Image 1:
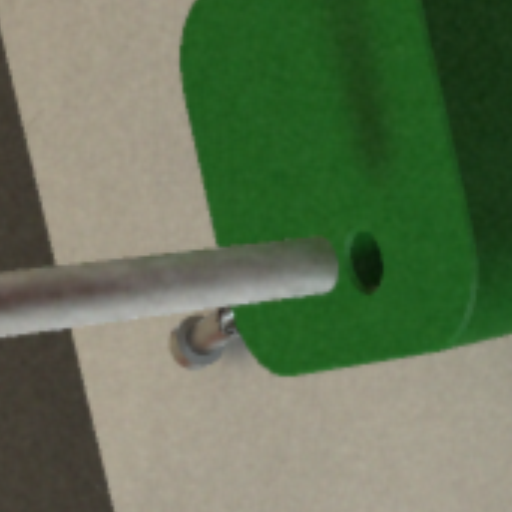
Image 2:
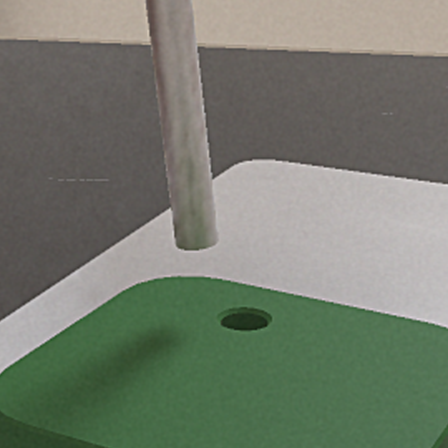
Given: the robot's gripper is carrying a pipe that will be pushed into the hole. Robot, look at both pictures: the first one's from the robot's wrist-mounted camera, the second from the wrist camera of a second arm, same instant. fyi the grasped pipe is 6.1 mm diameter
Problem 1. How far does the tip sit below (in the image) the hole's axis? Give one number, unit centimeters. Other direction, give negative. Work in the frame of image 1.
-0.05

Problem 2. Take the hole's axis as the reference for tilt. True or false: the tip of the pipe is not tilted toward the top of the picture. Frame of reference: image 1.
True

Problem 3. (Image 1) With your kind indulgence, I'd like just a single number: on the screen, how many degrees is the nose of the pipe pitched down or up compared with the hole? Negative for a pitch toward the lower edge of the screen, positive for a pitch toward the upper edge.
-3°

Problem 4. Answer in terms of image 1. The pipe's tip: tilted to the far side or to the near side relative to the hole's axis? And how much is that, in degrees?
5° to the far side

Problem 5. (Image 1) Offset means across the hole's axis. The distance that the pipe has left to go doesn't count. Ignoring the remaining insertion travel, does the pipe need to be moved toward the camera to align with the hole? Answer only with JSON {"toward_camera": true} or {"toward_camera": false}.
{"toward_camera": false}
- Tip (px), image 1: (320, 264)
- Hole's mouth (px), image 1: (362, 260)
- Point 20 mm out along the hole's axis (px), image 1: (211, 291)
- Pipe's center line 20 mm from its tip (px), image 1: (161, 284)
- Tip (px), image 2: (197, 242)
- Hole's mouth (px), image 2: (244, 318)
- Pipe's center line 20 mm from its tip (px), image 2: (181, 105)
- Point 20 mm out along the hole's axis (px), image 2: (246, 184)
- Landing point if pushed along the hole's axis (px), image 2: (196, 308)
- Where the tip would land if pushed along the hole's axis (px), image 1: (398, 249)
